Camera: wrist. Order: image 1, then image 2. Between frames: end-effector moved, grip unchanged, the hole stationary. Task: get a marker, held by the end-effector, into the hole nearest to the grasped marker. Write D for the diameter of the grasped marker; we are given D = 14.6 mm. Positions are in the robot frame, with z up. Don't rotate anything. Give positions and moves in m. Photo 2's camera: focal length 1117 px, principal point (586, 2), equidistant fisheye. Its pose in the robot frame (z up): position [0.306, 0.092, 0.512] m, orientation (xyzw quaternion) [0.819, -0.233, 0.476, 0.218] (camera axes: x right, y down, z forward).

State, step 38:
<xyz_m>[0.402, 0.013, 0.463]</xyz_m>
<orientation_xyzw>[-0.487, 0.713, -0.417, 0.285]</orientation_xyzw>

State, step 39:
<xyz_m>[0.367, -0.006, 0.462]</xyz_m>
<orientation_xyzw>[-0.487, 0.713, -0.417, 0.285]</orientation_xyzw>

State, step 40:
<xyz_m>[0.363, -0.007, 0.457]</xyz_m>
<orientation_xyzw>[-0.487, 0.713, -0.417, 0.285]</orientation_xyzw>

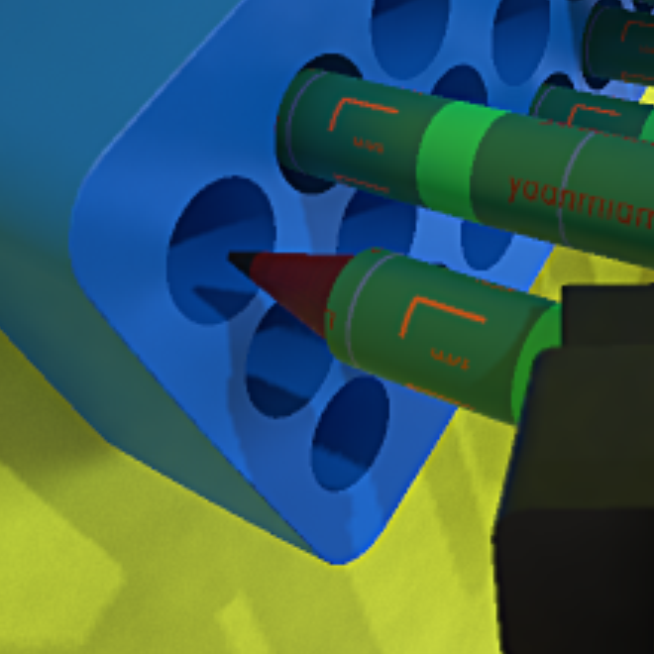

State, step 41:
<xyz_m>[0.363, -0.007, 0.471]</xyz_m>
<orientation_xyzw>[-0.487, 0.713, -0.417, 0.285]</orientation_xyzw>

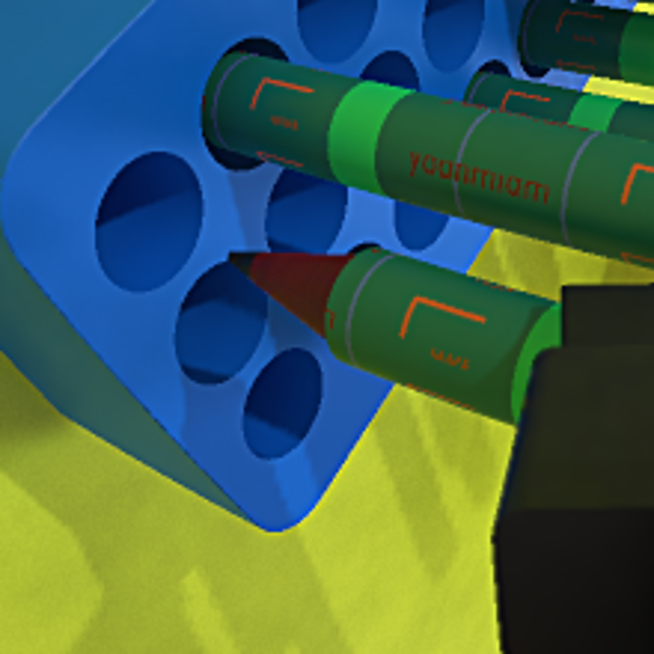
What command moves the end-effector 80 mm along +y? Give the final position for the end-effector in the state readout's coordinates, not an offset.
[0.363, 0.073, 0.471]
